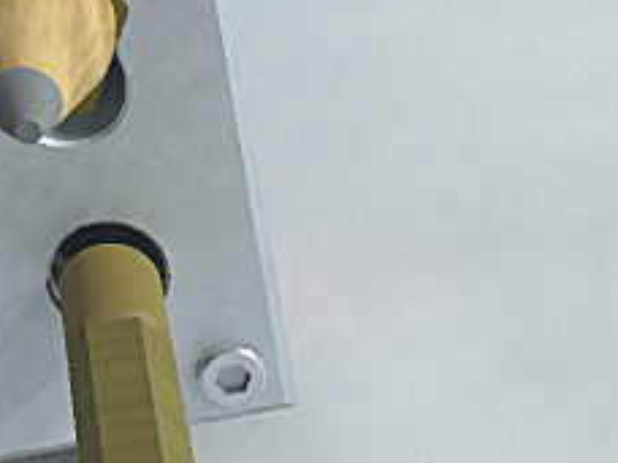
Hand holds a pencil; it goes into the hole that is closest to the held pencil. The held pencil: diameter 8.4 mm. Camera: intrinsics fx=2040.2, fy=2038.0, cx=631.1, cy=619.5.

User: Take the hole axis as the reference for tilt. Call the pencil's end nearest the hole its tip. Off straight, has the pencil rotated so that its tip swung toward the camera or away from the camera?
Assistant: Toward the camera
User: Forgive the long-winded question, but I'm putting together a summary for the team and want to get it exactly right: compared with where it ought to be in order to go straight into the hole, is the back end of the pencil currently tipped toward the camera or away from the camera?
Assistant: Away
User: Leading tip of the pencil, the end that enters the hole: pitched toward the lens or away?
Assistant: Toward the lens
